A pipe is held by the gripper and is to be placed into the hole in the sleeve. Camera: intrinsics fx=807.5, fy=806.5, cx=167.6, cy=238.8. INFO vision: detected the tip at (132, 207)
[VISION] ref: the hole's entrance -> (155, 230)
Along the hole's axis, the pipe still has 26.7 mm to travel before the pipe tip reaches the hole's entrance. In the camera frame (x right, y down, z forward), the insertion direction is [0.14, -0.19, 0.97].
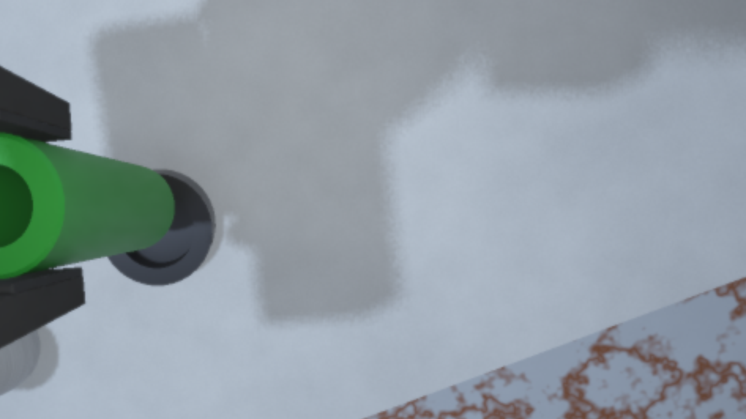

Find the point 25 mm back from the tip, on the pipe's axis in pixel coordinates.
(112, 207)
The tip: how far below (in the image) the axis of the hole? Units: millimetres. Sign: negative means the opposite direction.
-12.3
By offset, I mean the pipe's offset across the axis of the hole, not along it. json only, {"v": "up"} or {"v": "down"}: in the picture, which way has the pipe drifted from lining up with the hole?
{"v": "up"}
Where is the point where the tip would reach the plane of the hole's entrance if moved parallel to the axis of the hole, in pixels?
(146, 196)
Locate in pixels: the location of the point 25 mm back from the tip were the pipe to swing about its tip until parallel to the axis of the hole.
(117, 220)
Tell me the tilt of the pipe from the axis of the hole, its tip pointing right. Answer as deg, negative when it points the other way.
+3
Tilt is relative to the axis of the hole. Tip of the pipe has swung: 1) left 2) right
2
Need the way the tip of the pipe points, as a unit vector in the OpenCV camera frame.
[0.19, -0.04, 0.98]
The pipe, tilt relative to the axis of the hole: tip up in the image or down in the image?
Down
